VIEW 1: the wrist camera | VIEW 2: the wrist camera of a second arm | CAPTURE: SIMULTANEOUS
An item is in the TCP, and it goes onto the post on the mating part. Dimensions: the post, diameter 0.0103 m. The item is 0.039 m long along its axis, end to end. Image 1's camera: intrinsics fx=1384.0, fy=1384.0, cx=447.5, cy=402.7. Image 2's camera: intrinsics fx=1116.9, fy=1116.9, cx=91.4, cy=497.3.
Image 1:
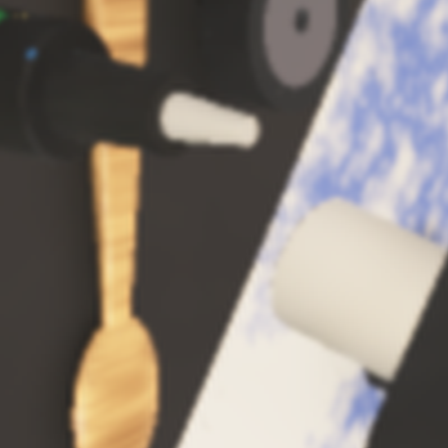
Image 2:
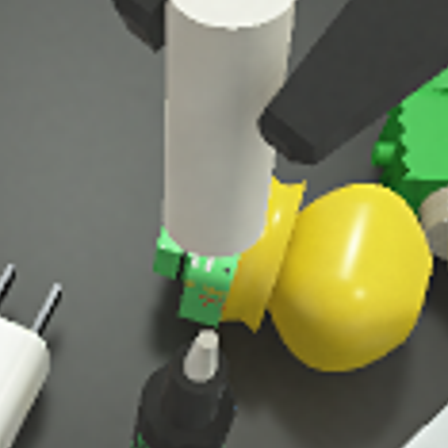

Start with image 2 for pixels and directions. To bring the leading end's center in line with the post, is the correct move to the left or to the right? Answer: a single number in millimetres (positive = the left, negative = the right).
-3.8

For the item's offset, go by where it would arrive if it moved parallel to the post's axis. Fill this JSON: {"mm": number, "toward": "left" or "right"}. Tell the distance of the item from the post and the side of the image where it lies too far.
{"mm": 3.8, "toward": "left"}

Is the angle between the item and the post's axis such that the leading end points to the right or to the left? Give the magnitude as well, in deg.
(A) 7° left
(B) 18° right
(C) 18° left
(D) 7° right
D

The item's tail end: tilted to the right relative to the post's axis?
no

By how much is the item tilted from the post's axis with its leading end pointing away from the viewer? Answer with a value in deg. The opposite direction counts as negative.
-9

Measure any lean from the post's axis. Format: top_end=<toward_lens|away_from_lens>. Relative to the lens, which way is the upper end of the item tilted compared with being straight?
top_end=away_from_lens

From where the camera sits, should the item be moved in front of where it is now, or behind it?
in front

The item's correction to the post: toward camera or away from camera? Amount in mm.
Toward camera, 11.9 mm.
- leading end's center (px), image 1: (313, 261)
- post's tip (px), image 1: (249, 131)
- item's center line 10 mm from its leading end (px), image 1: (390, 300)
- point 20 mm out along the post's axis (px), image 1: (407, 164)
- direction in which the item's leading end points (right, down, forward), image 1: [-0.83, -0.44, 0.35]
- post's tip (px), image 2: (207, 339)
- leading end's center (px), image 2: (214, 219)
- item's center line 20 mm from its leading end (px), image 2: (222, 111)
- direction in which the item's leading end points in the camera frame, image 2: [0.04, 0.47, 0.88]
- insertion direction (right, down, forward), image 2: [-0.03, 0.31, 0.95]
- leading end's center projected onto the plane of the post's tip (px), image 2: (202, 266)
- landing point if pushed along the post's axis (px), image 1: (210, 235)

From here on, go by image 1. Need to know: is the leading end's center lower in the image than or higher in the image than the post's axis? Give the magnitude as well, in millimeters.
12.0 mm lower

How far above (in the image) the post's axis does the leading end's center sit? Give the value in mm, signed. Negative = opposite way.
-12.0
